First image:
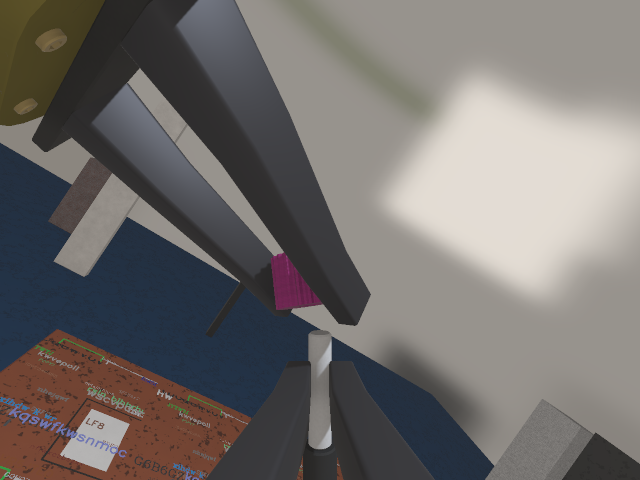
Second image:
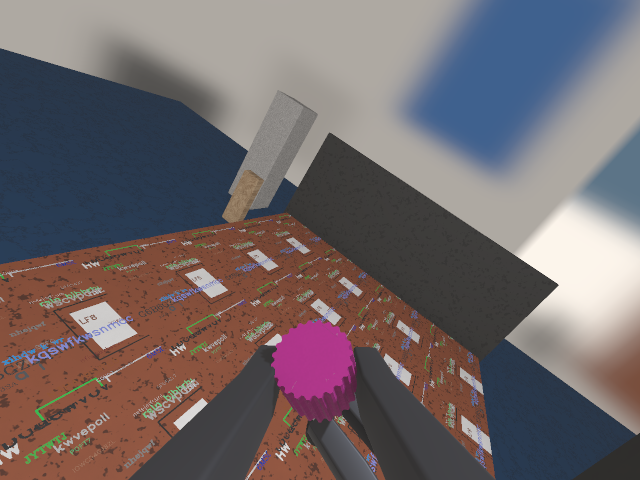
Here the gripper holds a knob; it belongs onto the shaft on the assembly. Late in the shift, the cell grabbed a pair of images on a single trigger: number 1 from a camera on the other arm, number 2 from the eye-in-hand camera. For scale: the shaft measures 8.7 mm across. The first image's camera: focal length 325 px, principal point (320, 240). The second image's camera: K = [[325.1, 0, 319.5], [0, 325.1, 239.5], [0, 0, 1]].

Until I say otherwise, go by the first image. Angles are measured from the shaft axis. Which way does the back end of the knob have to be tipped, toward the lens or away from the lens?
Toward the lens
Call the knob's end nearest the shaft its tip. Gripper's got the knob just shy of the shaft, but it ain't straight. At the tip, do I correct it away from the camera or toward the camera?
Away
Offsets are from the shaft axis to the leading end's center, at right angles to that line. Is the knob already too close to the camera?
No
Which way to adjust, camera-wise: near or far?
Near.
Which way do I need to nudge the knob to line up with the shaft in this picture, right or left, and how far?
Right, 3.5 mm
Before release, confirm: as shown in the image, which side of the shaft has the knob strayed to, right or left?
Left
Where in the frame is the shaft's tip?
(319, 332)
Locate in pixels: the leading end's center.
(310, 305)
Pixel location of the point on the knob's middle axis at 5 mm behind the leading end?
(309, 291)
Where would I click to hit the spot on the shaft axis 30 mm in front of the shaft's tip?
(319, 252)
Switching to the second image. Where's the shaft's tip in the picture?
(329, 388)
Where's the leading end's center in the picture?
(322, 382)
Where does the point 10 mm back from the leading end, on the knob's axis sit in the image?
(316, 369)
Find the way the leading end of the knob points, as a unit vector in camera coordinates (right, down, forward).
[0.18, 0.71, 0.68]
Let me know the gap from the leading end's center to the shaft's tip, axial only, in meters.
0.0101
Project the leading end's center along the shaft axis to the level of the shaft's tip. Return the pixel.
(320, 391)
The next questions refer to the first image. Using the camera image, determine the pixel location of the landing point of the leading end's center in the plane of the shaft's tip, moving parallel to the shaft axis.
(310, 331)
